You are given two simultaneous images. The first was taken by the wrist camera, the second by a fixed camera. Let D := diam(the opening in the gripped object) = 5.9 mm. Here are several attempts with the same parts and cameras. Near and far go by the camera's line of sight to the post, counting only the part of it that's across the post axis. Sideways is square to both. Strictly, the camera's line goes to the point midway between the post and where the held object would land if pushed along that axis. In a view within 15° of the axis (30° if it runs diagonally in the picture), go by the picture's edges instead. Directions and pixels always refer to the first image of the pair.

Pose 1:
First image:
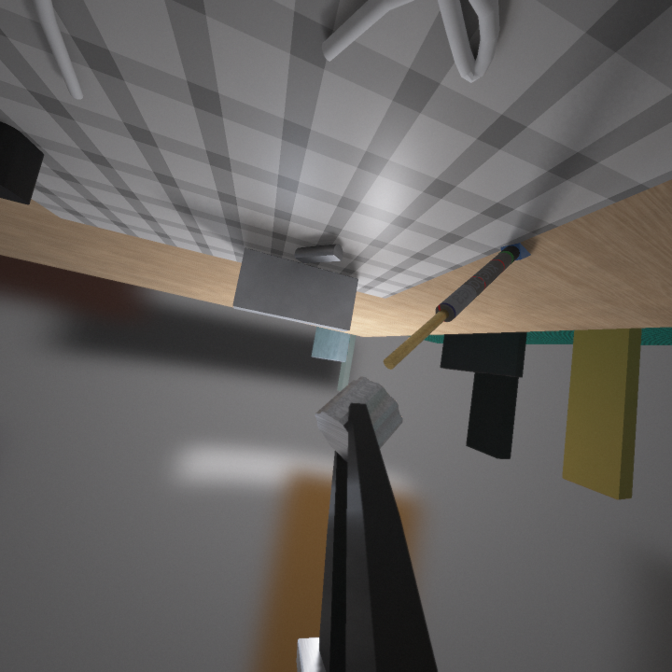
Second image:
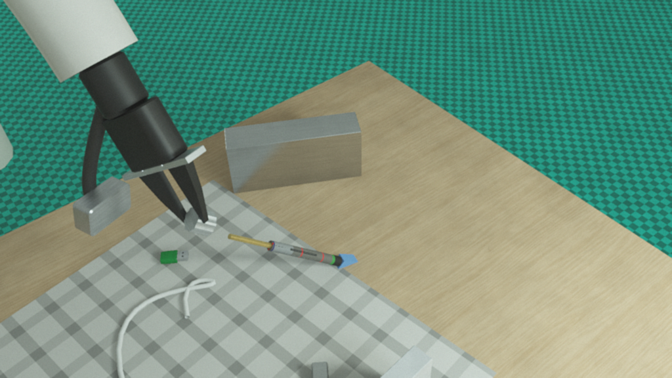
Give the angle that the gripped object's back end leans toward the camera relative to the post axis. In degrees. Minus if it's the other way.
0
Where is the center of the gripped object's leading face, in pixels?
(376, 402)
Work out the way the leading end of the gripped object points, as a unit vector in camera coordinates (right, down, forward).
[0.69, -0.50, 0.52]

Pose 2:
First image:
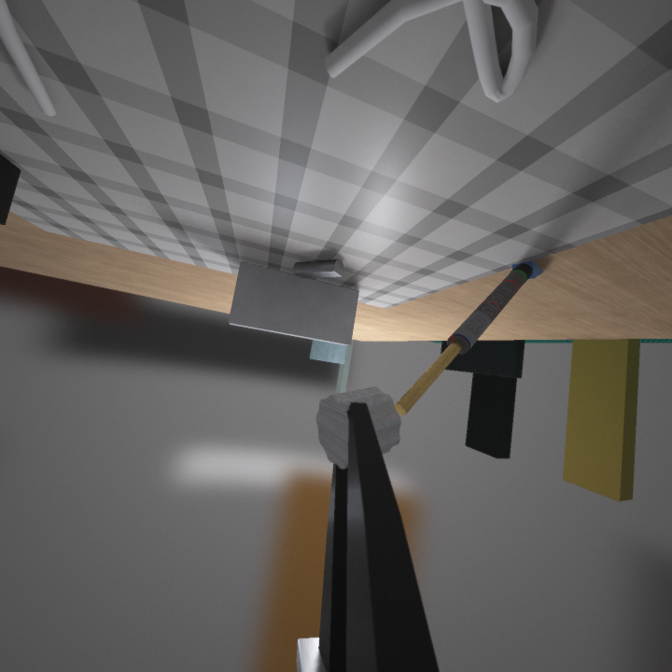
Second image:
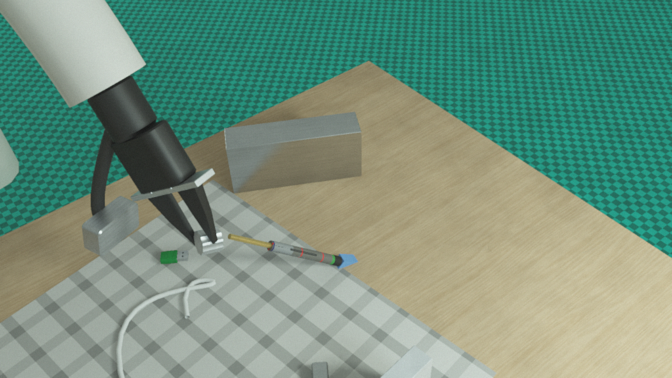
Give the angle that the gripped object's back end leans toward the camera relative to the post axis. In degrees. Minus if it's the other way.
17
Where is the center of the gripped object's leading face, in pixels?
(378, 418)
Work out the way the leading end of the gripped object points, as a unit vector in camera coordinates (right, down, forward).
[0.83, -0.04, 0.55]
